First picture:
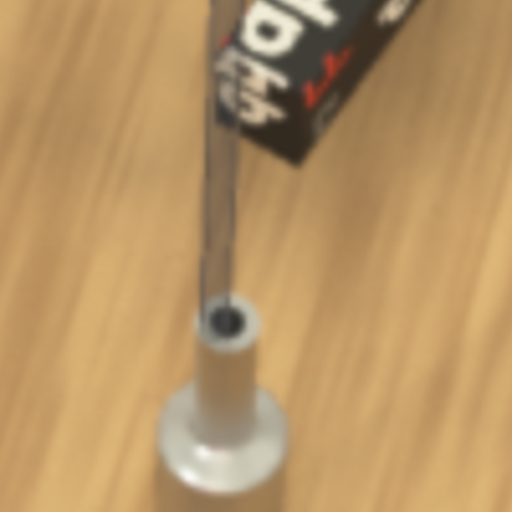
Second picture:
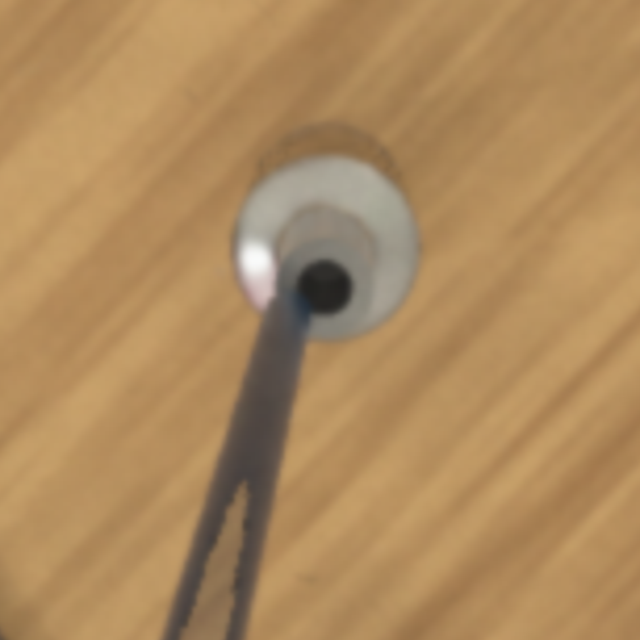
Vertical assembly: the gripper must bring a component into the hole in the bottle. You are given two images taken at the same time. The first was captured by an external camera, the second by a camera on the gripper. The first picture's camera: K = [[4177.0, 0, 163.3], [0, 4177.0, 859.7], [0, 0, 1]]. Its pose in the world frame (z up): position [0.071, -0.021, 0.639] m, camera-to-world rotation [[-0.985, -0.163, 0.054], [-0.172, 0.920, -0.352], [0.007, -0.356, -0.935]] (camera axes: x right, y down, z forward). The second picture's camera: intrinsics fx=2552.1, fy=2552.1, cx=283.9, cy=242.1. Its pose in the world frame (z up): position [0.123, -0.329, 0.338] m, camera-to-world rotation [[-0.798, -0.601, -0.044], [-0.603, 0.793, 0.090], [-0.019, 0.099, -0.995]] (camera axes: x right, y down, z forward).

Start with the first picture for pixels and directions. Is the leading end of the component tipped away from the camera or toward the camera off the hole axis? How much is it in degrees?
Away, 3°
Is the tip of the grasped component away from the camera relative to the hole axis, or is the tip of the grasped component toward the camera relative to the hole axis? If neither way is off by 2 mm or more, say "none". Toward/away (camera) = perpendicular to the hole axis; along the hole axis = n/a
Toward
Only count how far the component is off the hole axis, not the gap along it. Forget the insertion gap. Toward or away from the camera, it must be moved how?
Away from the camera
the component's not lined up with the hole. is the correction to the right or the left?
to the right
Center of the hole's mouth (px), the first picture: (227, 322)
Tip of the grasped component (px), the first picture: (214, 328)
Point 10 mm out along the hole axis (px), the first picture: (229, 289)
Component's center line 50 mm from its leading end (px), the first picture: (220, 169)
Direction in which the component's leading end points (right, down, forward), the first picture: [-0.01, 0.30, 0.95]
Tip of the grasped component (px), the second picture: (288, 314)
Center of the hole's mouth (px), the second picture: (324, 288)
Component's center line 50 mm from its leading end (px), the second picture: (256, 438)
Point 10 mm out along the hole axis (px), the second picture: (324, 301)
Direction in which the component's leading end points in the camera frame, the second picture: [0.05, -0.15, 0.99]
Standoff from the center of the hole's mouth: 4.3 mm
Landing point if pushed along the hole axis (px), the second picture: (289, 308)
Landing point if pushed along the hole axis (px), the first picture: (213, 342)
